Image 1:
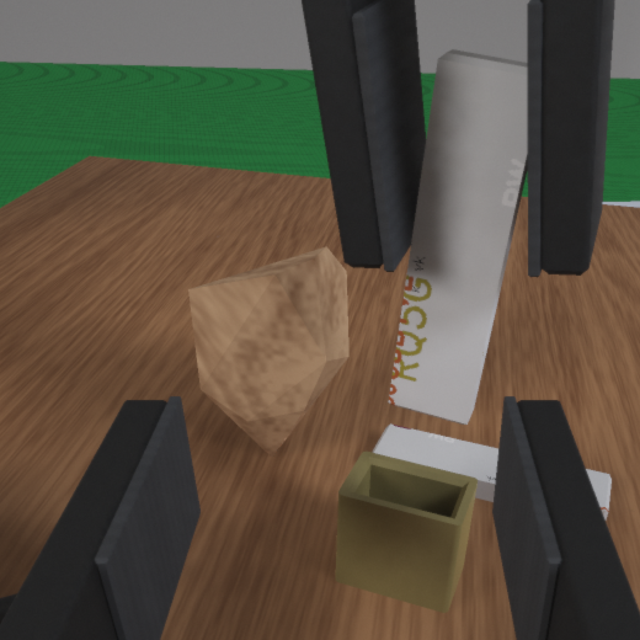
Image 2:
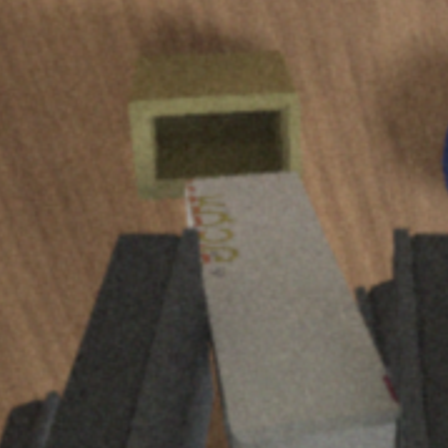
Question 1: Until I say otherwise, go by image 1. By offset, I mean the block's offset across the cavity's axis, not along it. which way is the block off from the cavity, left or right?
right

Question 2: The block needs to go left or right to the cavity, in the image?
Left

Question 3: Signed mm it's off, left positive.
-2.6 mm

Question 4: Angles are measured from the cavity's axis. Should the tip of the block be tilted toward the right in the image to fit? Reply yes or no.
yes
